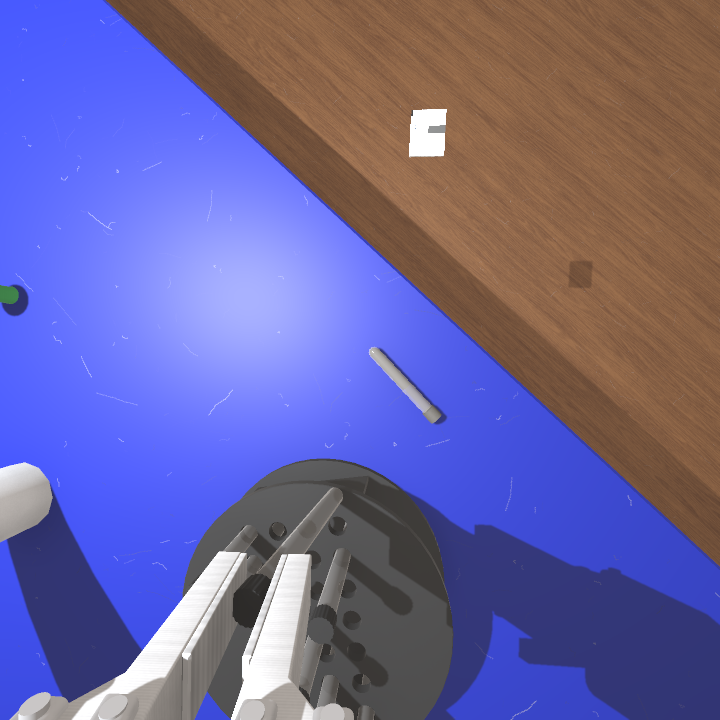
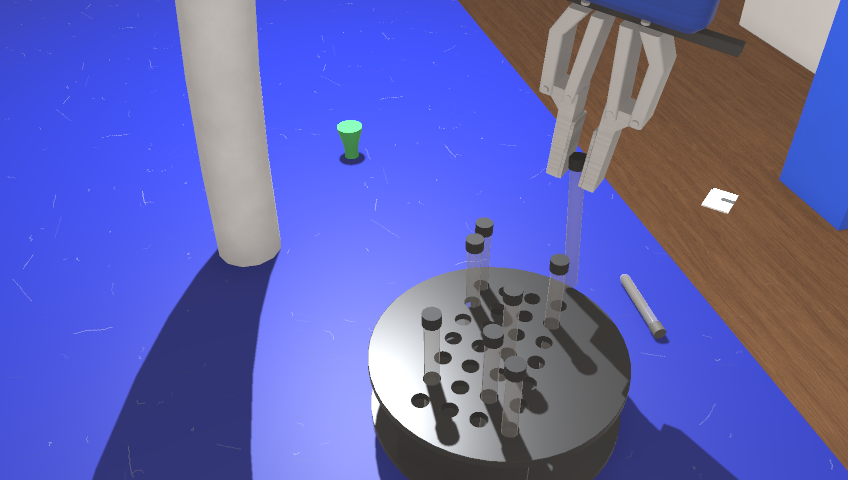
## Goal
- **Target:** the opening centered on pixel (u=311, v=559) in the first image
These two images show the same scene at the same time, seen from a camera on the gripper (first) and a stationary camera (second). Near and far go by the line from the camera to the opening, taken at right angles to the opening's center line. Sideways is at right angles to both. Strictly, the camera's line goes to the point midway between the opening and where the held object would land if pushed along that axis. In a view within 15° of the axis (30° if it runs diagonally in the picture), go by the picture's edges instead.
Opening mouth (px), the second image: (524, 316)
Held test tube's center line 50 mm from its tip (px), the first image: (305, 534)
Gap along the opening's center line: 4 mm

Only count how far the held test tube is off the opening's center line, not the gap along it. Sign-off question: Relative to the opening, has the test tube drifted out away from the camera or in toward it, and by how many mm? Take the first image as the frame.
In toward the camera, 44 mm

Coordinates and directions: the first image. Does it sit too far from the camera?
No.
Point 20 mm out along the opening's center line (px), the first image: (302, 581)
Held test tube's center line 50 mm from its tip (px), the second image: (574, 223)
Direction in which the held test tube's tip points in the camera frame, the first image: [0.22, 0.04, 0.98]
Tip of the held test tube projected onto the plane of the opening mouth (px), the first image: (336, 492)
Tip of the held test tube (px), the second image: (570, 284)

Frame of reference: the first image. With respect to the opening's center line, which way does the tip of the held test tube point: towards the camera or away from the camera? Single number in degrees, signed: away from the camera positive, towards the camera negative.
+1
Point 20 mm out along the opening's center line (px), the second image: (526, 294)
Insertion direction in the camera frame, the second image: [0.02, 0.78, 0.62]
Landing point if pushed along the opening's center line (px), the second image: (569, 288)
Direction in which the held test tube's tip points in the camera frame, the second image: [0.06, 0.83, 0.55]
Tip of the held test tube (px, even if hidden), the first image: (335, 495)
